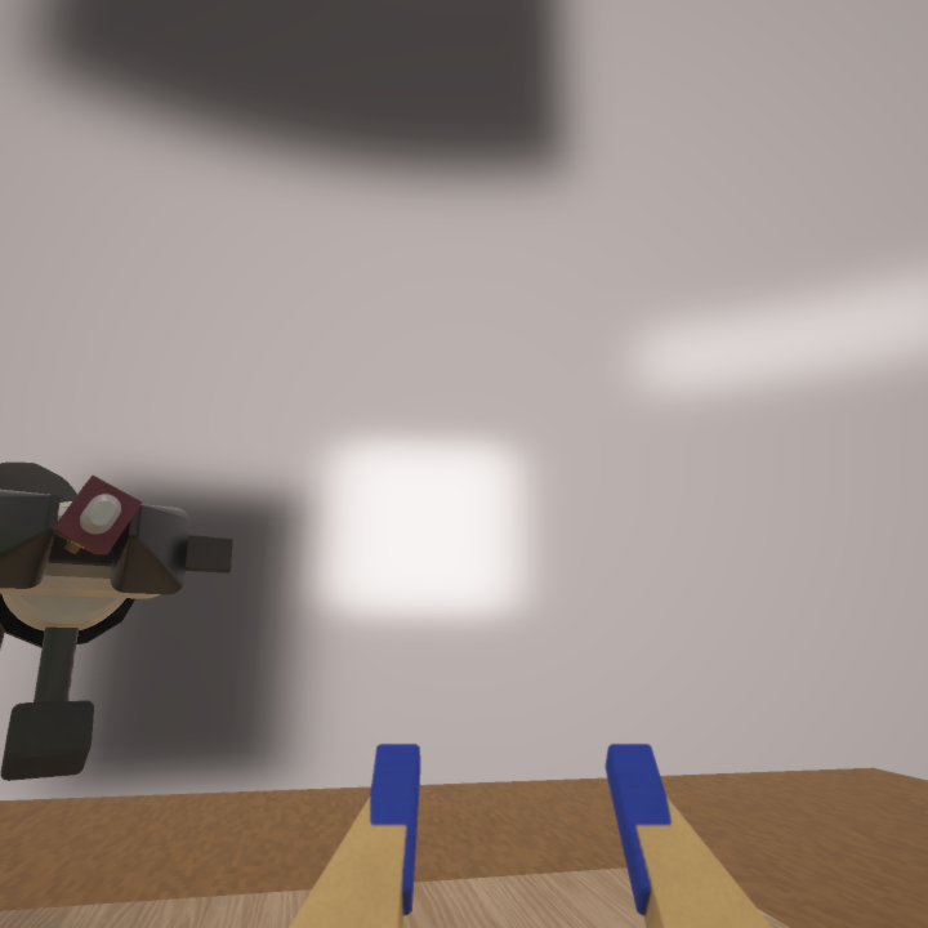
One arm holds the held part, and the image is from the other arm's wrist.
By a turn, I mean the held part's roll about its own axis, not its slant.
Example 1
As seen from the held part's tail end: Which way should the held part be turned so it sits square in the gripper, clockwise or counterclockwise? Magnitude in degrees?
Clockwise, 24.1 degrees
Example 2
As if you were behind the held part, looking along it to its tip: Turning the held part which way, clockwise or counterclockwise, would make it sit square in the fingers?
Clockwise
